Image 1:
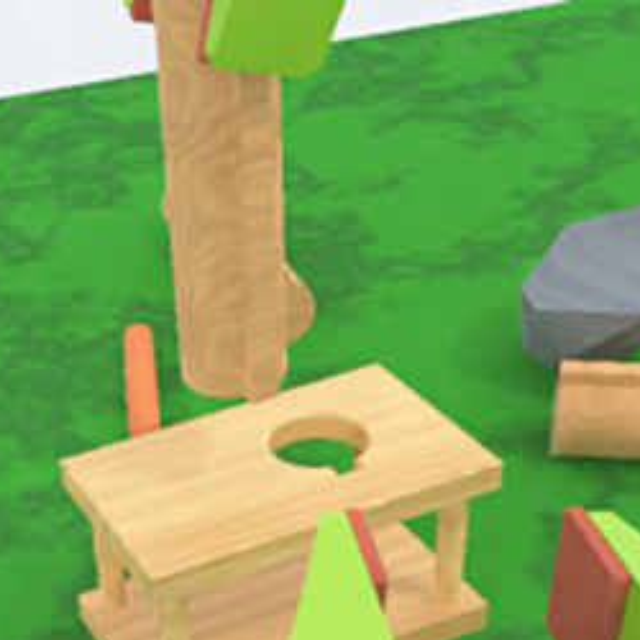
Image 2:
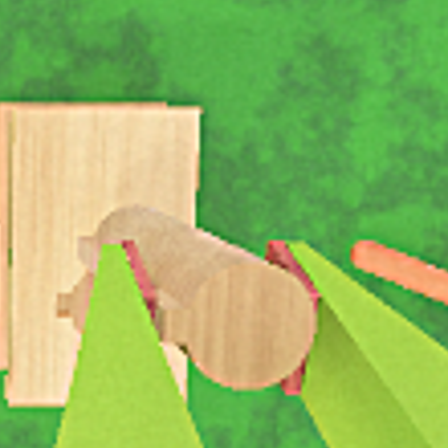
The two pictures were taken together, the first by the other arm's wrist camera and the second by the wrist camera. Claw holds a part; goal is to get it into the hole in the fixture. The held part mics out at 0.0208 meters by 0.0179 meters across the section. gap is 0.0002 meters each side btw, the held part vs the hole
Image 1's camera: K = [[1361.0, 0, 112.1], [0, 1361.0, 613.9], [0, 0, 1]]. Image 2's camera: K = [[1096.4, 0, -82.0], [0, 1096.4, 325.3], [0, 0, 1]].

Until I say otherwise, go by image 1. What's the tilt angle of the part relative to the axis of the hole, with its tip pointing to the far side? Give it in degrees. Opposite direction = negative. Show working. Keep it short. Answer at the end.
Tip at [233, 370]
30 mm back along its center line: [225, 203]
If it were straight, that would be at [227, 202]
The difference has a component of 1.5 px to the near side
At about 2.55 px/mm, that's 1.5 / 2.55 = 0.6 mm
Its rear end leans asin(0.6 / 30) = 1° that way, so its tip points to the far side
Answer: 1
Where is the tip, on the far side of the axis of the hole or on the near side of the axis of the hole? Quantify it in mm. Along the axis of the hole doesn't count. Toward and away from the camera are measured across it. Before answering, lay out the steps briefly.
Image 1: tip at [233, 370], hole at [317, 438]
Image 2: tip at [134, 247], hole at [111, 304]
Let g be the gap along the axis, d the offset away from image 1's camera, and s the offset to the right in image 1
s ≈ -14.6 mm
In image 1 it looks 11.9 mm out along the axis: 0.85 g + 0.53 d + 0.02 s = 11.9
In image 2 it looks -5.5 mm out along the axis: 0.28 g + 0.91 d + 0.31 s = -5.5
Solving: g = 18.6 mm, d = -6.8 mm
Answer: Near side, 6.8 mm
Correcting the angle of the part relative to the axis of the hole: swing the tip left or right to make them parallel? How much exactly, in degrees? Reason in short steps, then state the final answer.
Tip at [233, 370]
30 mm back along its center line: [225, 203]
If it were straight, that would be at [227, 202]
The difference has a component of 1.9 px left
At about 6.35 px/mm, that's 1.9 / 6.35 = 0.3 mm
Its rear end leans asin(0.3 / 30) = 1° that way, so its tip points right
Answer: Left, 1°
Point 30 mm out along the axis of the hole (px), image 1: [318, 287]
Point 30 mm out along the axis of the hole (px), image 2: [139, 335]
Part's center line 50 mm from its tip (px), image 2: [195, 288]
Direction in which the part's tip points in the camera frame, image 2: [-0.01, -0.21, 0.98]
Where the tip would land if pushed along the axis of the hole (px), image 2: [117, 234]
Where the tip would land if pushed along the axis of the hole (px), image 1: [237, 461]
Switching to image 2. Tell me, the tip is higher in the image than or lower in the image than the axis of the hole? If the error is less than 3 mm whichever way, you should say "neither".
Higher
